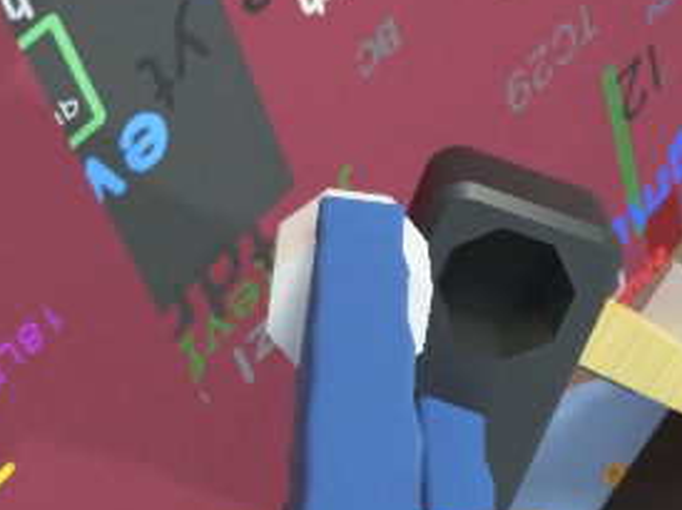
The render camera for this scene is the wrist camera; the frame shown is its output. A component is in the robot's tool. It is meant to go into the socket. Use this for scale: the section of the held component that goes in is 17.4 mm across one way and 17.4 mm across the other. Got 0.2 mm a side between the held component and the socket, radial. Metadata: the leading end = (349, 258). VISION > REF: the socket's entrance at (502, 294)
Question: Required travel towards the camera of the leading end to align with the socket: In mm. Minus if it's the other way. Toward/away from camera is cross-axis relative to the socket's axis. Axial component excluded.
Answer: -14.5
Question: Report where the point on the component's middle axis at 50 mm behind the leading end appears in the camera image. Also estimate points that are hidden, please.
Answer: (346, 479)
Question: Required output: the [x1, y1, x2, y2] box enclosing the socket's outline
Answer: [432, 230, 572, 357]
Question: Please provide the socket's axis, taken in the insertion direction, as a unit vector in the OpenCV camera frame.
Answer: [0.00, -0.32, 0.95]
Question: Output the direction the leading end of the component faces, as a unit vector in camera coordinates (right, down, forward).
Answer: [0.00, -0.32, 0.95]
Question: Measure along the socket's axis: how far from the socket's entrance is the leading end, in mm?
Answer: 16.8 mm
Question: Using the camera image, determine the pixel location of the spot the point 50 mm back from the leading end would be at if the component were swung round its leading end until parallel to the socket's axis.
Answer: (346, 479)
